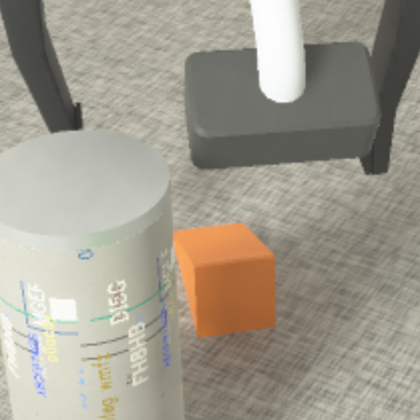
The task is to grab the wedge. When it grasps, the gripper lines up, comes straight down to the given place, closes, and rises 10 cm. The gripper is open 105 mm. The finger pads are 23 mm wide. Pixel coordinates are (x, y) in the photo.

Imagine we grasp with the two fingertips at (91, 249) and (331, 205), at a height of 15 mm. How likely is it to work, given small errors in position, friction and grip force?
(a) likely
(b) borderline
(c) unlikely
b
